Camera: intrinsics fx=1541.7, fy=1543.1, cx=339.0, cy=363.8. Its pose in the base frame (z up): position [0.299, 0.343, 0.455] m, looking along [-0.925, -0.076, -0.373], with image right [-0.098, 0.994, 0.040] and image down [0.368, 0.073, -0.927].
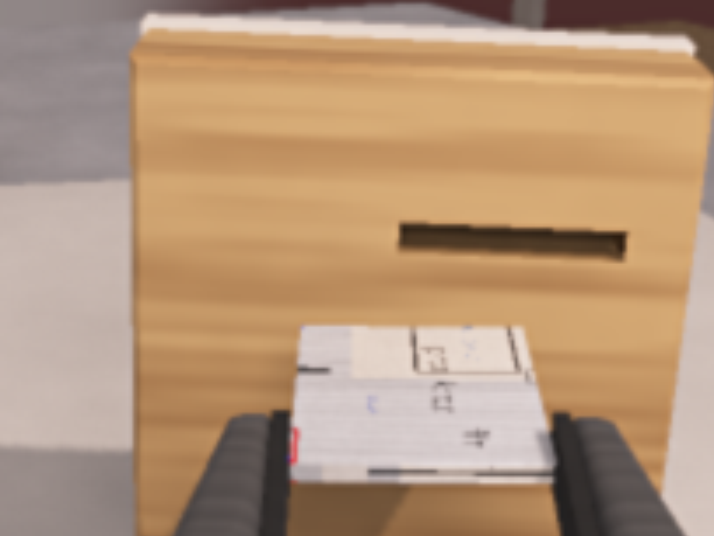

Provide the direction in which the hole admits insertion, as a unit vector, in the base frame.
[-1.00, -0.08, 0.00]
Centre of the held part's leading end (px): [411, 335]
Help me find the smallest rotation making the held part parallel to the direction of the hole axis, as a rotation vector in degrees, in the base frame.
[0, -2, 0]
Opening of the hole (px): [512, 242]
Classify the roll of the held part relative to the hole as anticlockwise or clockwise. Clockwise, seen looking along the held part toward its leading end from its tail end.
Anticlockwise
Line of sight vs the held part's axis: 23°
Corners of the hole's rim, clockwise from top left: [399, 222], [627, 231], [624, 262], [397, 253]
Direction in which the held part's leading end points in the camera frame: [0.01, -0.41, 0.91]
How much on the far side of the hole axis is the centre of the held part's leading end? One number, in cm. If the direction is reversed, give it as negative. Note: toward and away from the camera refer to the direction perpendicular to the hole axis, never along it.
0.56
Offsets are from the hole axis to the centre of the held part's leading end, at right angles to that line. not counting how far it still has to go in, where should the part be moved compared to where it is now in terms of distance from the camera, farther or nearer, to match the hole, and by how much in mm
nearer, 5.6 mm
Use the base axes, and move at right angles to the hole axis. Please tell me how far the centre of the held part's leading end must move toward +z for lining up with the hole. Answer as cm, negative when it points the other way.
0.85
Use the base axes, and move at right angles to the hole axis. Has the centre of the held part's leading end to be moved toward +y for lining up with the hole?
Yes
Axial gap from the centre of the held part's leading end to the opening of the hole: 0.83 cm
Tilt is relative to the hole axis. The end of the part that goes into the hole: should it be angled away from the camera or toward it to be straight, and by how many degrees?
Away from the camera, 2°
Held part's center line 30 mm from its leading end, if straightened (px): [420, 452]
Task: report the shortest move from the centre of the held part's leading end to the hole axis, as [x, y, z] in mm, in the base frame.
[-0.9, 11.0, 8.5]
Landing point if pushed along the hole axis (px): [409, 309]
